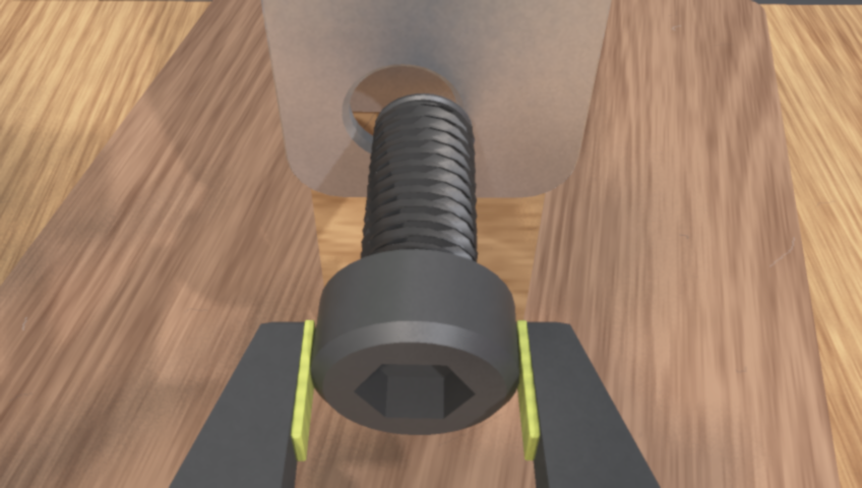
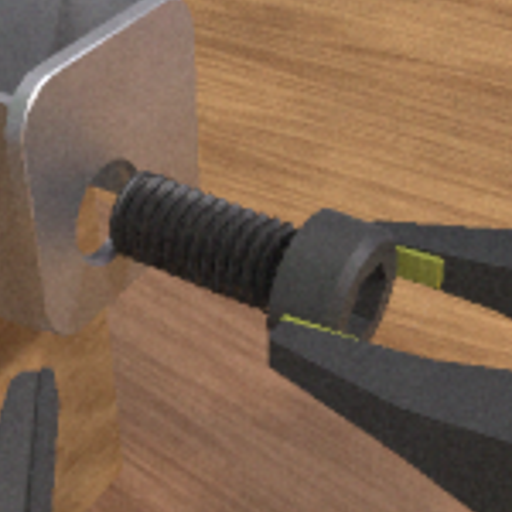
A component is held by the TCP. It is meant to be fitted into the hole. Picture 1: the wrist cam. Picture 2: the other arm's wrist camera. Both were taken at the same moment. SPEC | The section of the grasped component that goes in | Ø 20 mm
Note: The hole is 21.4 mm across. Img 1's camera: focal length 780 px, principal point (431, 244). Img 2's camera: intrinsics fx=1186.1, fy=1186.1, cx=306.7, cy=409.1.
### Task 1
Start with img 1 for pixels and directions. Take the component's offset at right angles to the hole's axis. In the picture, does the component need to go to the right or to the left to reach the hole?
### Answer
It needs to go to the left.
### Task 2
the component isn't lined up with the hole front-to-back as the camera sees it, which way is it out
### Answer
back, away from the camera
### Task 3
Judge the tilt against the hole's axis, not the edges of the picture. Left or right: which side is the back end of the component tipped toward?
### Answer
Left
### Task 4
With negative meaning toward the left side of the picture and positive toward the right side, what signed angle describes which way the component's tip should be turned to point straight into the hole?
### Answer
-2°
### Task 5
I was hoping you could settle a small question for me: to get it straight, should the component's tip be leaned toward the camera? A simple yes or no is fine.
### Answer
No
